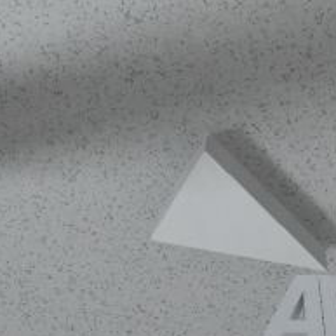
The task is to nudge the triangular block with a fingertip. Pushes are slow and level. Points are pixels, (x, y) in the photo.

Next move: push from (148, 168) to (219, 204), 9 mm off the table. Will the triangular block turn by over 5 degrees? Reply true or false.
false
